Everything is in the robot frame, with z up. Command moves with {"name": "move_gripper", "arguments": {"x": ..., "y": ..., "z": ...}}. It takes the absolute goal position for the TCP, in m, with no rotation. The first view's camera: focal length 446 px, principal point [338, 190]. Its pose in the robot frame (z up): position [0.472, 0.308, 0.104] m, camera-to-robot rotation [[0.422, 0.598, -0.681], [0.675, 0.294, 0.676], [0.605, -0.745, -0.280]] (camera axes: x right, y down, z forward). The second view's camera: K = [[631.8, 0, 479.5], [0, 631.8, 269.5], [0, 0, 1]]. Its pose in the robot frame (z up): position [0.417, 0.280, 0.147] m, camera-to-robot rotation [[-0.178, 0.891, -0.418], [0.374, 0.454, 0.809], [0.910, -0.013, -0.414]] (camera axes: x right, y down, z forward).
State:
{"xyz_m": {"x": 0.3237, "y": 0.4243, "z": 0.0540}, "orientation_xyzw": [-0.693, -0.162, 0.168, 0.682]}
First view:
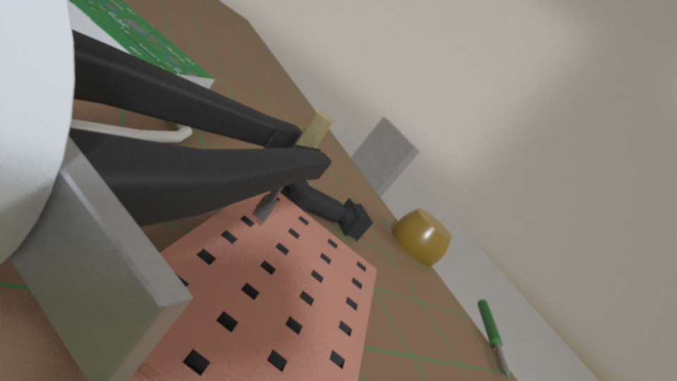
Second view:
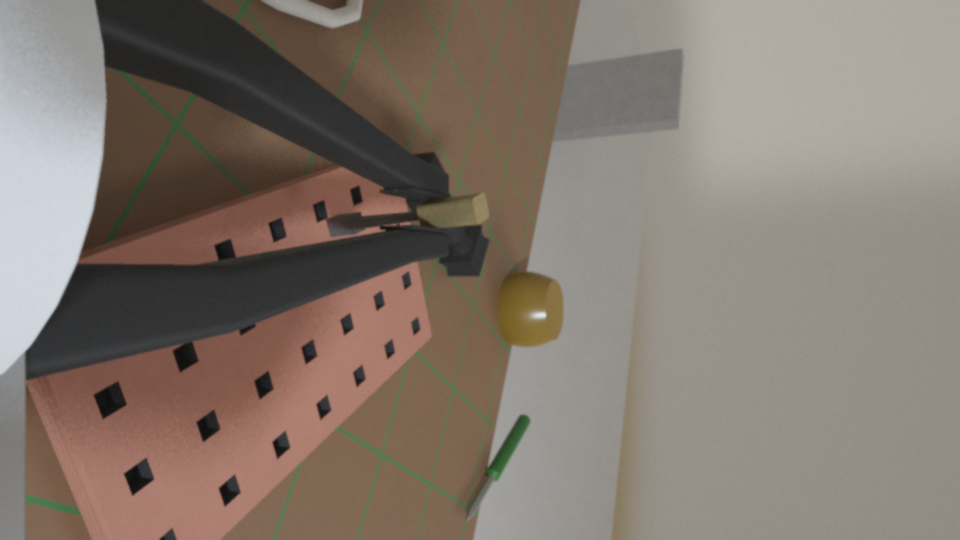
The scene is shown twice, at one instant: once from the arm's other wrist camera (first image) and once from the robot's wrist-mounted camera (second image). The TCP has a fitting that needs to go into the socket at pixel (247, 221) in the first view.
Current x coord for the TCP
0.3237
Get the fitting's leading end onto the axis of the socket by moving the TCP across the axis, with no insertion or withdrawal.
{"name": "move_gripper", "arguments": {"x": 0.3163, "y": 0.4262, "z": 0.0540}}
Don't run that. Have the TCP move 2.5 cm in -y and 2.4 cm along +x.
{"name": "move_gripper", "arguments": {"x": 0.3477, "y": 0.3993, "z": 0.0540}}
